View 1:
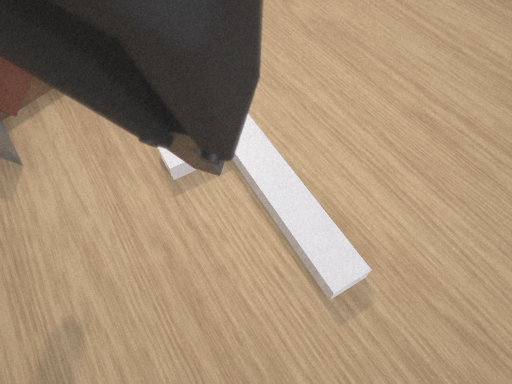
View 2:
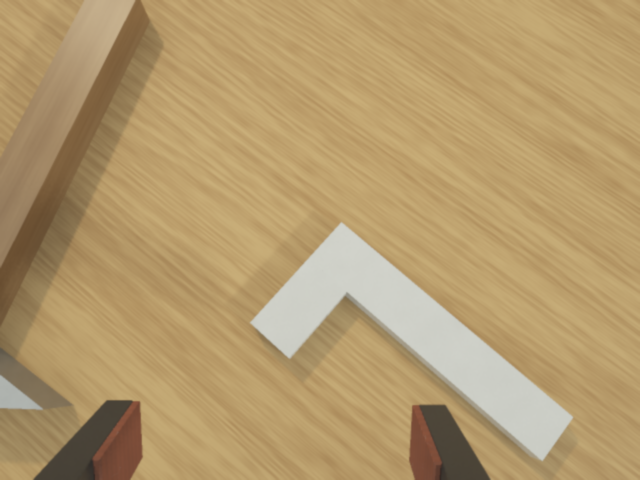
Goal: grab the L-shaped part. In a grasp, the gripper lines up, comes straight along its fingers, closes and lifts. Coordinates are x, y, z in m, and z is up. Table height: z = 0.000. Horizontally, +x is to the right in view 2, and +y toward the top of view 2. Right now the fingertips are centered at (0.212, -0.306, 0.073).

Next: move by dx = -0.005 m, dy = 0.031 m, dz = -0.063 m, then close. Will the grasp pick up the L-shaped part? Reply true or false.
false
